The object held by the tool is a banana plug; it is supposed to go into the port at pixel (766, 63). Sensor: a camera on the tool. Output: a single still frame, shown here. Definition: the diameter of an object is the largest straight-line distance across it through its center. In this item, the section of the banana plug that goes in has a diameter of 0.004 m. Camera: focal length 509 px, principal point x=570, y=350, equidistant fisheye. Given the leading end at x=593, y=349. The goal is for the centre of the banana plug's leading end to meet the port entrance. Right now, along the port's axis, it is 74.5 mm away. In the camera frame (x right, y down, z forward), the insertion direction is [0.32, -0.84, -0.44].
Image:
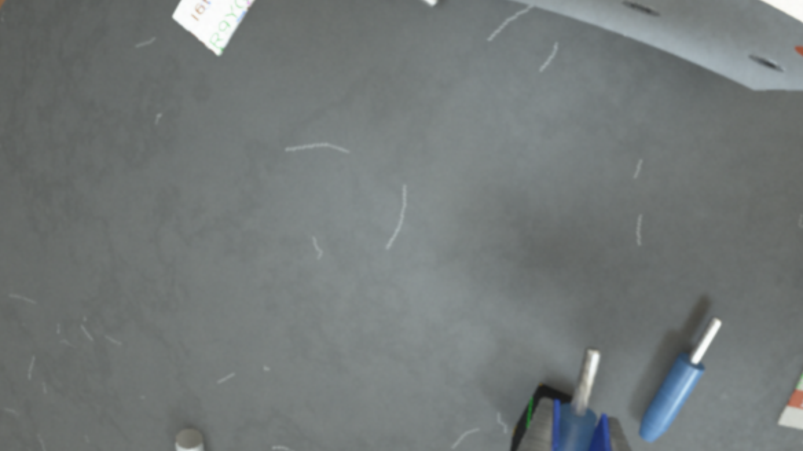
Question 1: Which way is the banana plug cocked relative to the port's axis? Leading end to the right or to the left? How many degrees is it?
left, 8°
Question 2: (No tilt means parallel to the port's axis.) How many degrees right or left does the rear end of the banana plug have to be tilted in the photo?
8° left.
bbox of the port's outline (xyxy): [756, 58, 776, 67]
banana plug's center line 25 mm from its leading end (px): x=571, y=437
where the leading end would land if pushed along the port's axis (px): x=716, y=42
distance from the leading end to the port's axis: 11.0 mm
